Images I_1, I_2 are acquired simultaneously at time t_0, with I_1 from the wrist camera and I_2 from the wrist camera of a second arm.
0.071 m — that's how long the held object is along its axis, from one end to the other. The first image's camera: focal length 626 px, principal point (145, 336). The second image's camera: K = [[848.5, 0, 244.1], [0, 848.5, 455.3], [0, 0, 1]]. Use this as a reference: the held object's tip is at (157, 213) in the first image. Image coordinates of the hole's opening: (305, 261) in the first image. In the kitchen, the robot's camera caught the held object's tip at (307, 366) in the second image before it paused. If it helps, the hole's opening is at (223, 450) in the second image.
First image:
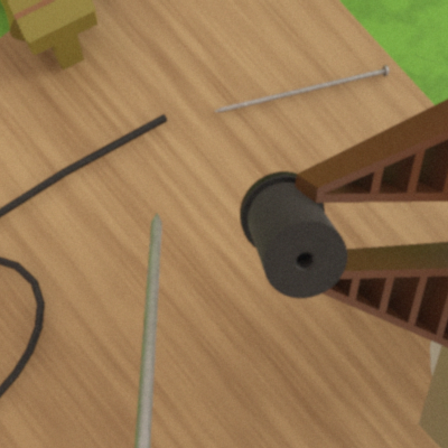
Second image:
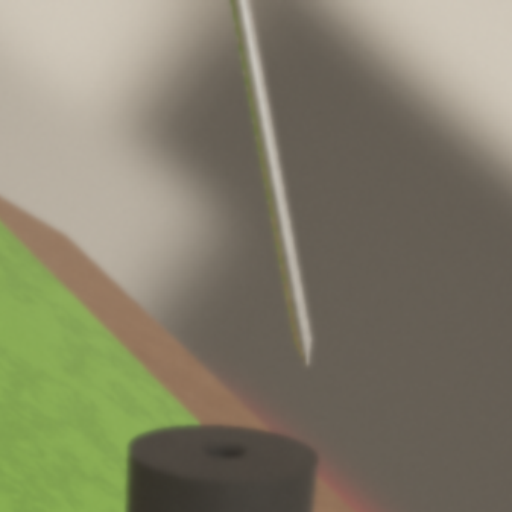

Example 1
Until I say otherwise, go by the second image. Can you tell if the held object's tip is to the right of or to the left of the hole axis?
right
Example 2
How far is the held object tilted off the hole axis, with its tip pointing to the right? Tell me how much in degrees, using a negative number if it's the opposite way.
16
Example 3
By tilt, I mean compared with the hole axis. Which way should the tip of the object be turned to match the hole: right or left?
Left
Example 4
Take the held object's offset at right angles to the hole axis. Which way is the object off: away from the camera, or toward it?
away
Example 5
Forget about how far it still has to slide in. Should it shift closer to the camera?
Yes
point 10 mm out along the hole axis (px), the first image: (316, 283)
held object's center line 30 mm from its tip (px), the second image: (254, 80)
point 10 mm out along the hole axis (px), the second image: (231, 326)
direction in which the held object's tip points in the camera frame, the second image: [0.20, 0.94, 0.28]
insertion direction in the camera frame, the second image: [-0.07, 0.95, 0.30]
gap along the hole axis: 1.9 mm
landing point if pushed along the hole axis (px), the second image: (305, 383)
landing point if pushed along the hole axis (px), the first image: (157, 210)
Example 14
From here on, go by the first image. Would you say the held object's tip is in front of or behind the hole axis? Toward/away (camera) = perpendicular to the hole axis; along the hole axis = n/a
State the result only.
in front
